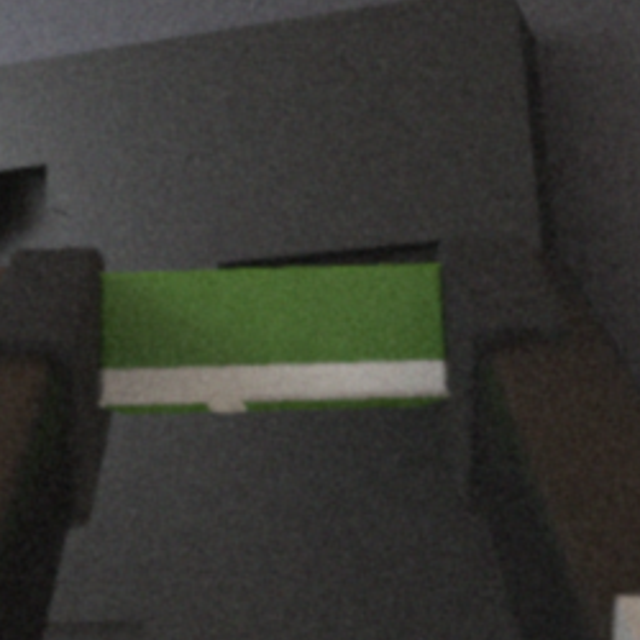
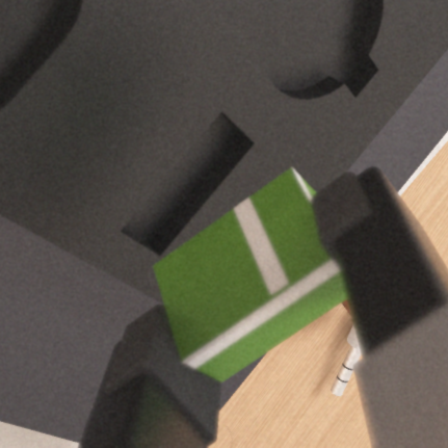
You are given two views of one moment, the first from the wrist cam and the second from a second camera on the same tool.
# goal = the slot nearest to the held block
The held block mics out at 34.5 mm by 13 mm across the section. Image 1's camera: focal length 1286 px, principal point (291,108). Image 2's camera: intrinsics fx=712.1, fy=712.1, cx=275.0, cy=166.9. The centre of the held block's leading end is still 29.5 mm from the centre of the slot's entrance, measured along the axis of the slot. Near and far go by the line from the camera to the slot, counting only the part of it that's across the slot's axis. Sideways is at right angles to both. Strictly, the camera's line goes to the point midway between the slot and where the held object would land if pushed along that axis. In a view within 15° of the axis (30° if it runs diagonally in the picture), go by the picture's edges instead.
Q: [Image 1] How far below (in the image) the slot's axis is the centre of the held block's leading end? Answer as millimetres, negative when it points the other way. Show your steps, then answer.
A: Leading end at (273,353), slot at (341,303)
Gap along the axis ≈ 29.5 mm
Pushed straight in, it lands at (343,371)
Its miss has a component of 62.9 px down in the image
Scale that way ≈ 7.28 px/mm
Offset = 62.9 / 7.28 = 8.6 mm
Answer: 8.6
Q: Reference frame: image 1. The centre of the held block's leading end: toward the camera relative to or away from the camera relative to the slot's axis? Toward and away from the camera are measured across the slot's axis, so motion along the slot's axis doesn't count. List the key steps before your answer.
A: Image 1: leading end at (273,353), slot at (341,303)
Image 2: leading end at (237,229), slot at (190,185)
Let g be the gap along the axis, d the offset away from image 1's camera, and s the offset downward in image 1
s ≈ 8.6 mm
In image 1 it looks 5.1 mm out along the axis: 0.3 g + 0.95 d - 0.07 s = 5.1
In image 2 it looks 13.1 mm out along the axis: 0.68 g + 0.24 d - 0.7 s = 13.1
Solving: g = 29.3 mm, d = -3.2 mm
Answer: Toward
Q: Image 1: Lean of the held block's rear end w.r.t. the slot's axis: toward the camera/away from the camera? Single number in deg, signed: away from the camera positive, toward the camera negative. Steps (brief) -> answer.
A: Leading end at (273,353)
20 mm back along its center line: (273,337)
If it were straight, that would be at (209,337)
The difference has a component of 56.3 px toward the camera
At about 9.09 px/mm, that's 56.3 / 9.09 = 6.2 mm
Its rear end leans asin(6.2 / 20) = 18° that way, so its leading end points away from the camera
Answer: -18
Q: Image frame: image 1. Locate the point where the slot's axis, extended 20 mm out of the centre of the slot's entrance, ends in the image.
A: (296,285)
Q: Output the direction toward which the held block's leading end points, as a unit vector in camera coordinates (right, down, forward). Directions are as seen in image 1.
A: [-0.01, 0.27, 0.96]
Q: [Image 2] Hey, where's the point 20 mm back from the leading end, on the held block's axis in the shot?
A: (270,306)
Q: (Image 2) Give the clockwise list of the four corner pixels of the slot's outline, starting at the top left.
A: (221,111), (255,143), (160,256), (120,231)
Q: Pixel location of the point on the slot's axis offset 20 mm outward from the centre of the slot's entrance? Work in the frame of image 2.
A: (235,226)
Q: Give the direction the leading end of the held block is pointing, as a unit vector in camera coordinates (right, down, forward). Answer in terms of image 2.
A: [-0.34, -0.65, 0.68]
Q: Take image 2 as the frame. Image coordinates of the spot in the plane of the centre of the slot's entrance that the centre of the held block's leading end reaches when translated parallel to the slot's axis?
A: (167,167)
